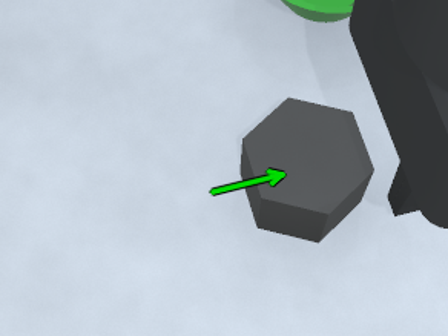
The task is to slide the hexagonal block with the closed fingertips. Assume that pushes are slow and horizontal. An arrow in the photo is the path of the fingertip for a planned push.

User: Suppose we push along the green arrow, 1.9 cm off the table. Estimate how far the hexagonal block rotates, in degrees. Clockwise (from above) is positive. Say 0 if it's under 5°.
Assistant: 0
